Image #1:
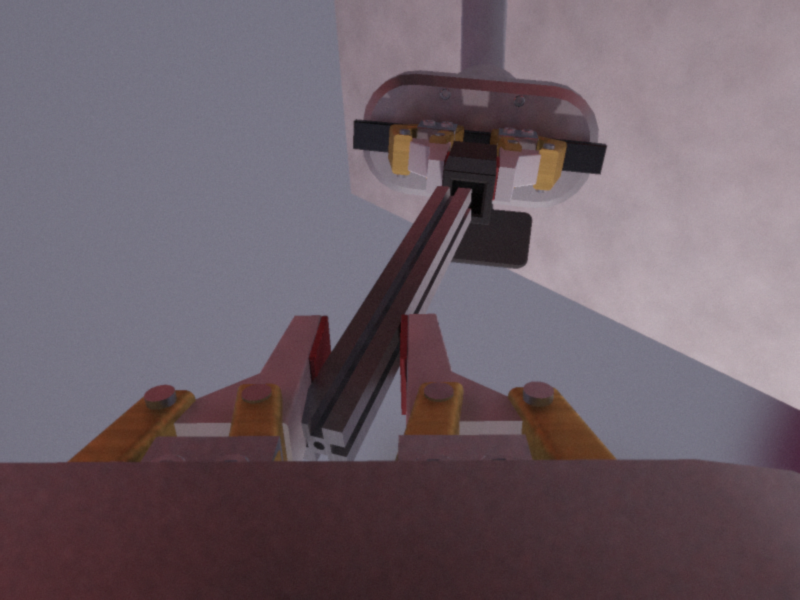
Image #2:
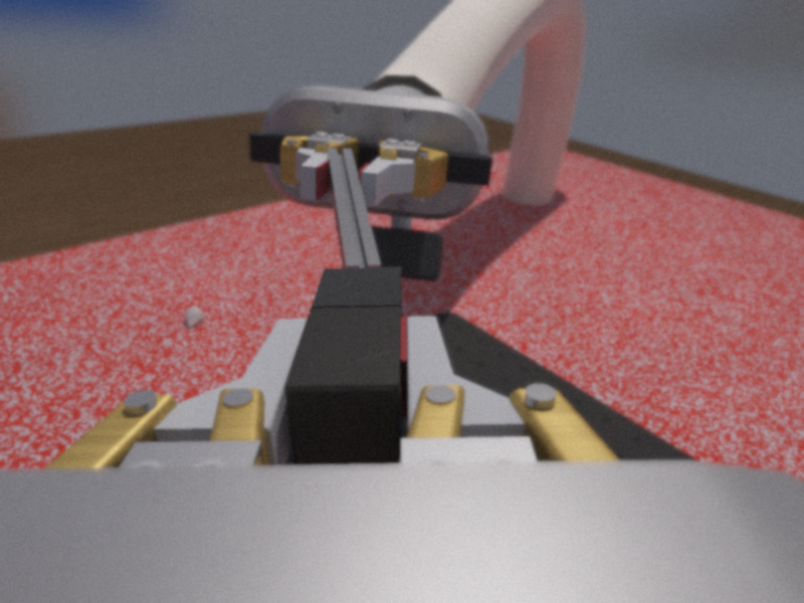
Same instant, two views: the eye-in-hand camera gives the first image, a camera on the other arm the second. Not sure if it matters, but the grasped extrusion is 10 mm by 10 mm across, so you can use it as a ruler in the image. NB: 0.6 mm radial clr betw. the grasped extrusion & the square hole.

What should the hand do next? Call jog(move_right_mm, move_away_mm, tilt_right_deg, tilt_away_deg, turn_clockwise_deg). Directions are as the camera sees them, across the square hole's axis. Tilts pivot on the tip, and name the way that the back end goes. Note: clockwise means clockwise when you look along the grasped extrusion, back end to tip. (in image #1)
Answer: jog(3.5, 7.6, 8, -12, 5)

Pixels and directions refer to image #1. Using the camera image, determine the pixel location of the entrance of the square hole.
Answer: [466, 198]

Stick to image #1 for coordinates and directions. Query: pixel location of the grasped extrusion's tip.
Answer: [454, 203]

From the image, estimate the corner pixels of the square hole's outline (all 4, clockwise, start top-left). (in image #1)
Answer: [452, 180], [484, 183], [480, 215], [448, 211]

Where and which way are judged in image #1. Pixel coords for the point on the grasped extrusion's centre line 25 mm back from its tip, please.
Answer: [429, 247]

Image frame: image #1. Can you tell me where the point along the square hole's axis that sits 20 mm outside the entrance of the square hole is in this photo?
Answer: [463, 216]

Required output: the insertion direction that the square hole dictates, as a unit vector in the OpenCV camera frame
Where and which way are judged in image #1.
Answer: [0.16, -0.45, 0.88]

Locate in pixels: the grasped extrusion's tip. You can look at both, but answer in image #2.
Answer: [363, 279]

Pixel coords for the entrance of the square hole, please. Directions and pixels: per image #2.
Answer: [364, 301]

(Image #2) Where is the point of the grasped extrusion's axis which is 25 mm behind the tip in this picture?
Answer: [354, 237]

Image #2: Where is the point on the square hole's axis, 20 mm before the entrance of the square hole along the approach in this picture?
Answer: [369, 270]

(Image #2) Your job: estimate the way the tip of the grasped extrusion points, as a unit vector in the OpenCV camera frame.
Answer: [0.16, 0.59, -0.79]

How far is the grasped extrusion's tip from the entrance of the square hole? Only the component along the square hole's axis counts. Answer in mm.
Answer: 33 mm

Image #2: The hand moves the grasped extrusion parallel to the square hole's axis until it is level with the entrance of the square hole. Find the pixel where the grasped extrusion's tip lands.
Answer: [354, 330]

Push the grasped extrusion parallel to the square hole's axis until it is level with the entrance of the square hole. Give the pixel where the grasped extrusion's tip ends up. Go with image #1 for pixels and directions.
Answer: [460, 174]

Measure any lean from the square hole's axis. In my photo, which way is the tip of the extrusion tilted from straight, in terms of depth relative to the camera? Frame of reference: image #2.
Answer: Away from the camera

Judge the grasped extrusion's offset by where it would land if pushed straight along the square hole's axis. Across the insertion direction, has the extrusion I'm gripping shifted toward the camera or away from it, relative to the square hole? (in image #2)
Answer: It has shifted away from the camera.

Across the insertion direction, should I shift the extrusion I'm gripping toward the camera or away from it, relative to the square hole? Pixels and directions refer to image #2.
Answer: I should shift it toward the camera.
